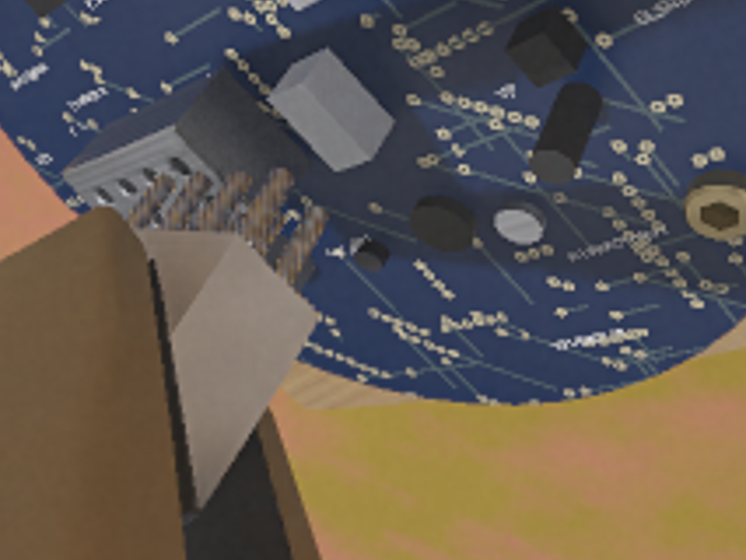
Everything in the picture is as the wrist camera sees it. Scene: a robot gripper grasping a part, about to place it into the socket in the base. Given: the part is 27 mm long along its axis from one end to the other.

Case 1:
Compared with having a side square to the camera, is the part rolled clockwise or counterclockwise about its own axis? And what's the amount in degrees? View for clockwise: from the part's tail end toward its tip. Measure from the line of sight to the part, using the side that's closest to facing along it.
clockwise, 34°

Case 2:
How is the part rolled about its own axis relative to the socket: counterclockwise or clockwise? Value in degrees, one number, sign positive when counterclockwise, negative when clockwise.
-11

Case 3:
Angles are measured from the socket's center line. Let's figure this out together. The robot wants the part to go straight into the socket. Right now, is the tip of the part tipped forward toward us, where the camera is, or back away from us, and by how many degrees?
Forward toward us, 6 degrees.

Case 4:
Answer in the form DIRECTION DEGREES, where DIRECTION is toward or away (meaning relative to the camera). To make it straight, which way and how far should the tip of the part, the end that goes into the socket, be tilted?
away 6

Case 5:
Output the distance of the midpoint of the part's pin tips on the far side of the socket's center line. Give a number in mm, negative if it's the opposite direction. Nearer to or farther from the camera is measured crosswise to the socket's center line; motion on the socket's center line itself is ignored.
-16.5

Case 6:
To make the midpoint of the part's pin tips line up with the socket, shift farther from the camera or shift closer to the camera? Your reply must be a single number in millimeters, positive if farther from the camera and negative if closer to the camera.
16.5

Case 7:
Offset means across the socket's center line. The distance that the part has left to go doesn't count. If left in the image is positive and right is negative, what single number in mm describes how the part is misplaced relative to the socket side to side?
-5.9 mm

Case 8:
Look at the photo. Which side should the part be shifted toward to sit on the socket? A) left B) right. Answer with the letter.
A

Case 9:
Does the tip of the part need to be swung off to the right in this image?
Yes.

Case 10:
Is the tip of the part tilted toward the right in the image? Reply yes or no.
no

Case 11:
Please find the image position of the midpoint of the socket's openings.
(155, 200)

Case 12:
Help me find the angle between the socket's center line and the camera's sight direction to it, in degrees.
62°

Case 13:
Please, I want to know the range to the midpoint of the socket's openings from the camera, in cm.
11.0 cm

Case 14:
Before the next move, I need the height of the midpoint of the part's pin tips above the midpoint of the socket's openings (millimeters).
3.6 mm
